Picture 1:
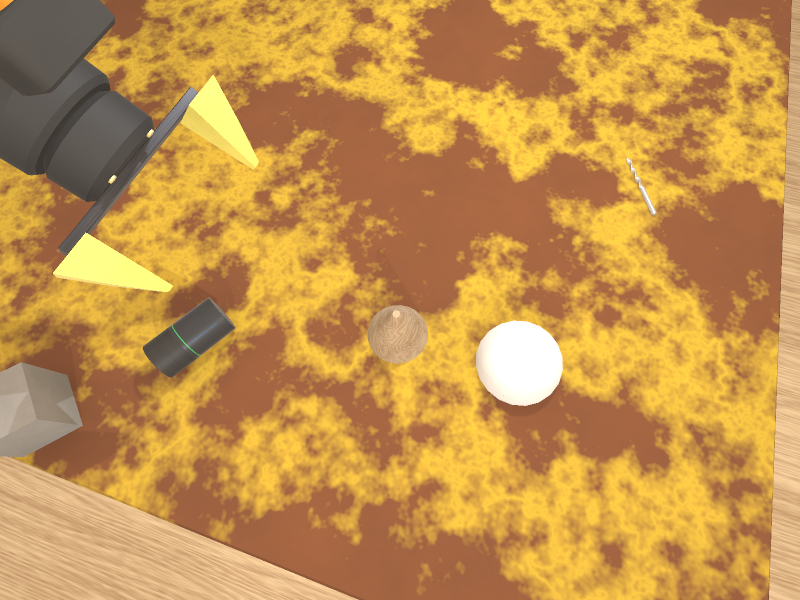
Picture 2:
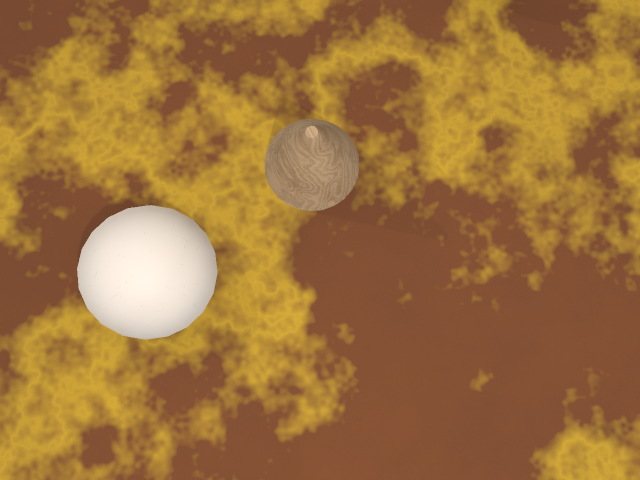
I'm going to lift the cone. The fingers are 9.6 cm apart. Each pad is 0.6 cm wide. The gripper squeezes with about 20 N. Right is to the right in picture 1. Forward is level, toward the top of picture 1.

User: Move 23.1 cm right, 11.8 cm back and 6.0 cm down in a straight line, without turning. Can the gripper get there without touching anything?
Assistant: Yes
